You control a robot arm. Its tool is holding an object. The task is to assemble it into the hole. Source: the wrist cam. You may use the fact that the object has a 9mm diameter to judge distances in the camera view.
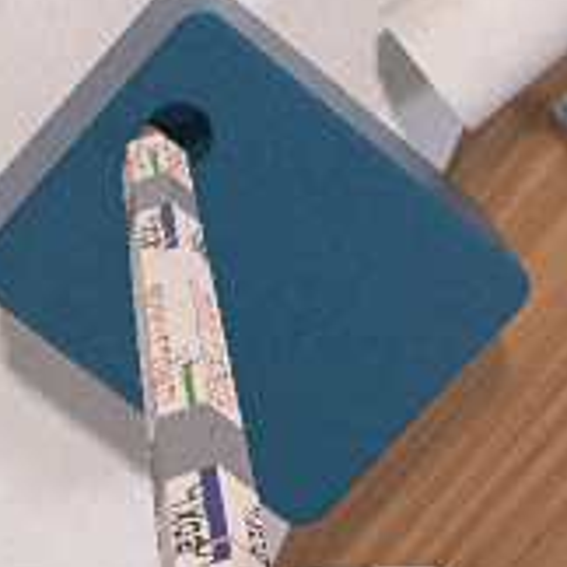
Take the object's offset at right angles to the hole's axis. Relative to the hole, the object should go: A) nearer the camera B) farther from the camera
B
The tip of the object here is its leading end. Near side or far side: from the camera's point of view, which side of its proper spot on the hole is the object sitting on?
Near side
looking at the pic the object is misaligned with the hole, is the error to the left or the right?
to the left
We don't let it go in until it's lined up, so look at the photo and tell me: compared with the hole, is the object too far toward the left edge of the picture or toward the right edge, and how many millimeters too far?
Toward the left edge, 4 mm
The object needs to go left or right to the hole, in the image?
Right
